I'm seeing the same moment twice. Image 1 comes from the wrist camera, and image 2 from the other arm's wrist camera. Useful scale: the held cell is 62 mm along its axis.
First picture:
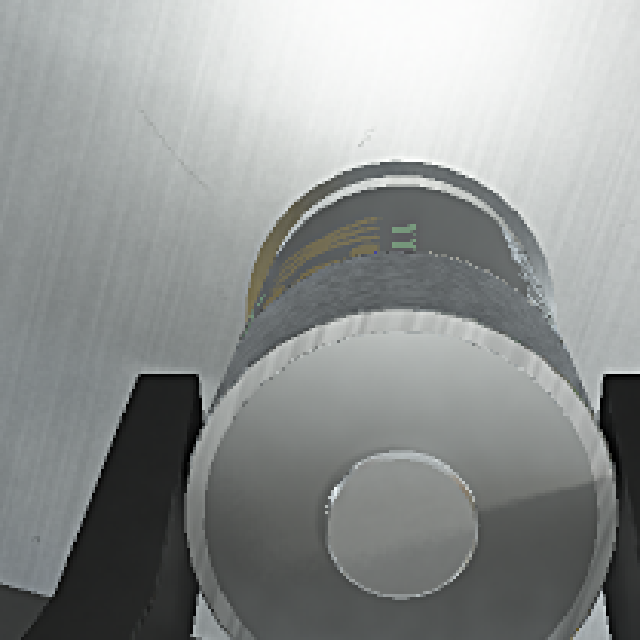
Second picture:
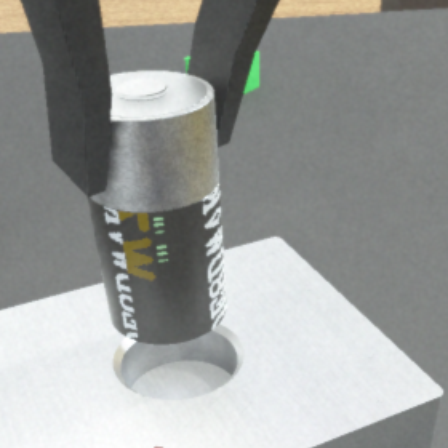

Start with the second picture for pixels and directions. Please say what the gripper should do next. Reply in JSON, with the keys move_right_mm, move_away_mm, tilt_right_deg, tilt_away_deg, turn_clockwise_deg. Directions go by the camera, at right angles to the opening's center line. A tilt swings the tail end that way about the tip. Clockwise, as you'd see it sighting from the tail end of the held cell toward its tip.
{"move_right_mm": 1.4, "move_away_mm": -2.0, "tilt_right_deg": 0, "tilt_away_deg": 0, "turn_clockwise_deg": 0}
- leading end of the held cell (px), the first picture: (401,327)
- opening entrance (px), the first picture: (401,316)
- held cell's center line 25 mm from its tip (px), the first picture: (401,388)
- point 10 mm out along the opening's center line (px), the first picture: (401,336)
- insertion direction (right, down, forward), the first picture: [0.00, -0.31, 0.95]
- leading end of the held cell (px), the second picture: (168,310)
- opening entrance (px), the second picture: (178,355)
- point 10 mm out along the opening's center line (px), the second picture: (175,328)
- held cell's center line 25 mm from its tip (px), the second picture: (159,232)
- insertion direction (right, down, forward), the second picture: [0.01, 0.77, 0.64]
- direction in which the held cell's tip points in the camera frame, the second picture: [0.01, 0.77, 0.64]
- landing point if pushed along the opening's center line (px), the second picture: (173,352)
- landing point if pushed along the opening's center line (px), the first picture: (401,298)
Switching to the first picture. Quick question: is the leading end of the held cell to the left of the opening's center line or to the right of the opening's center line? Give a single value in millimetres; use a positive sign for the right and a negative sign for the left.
0.0
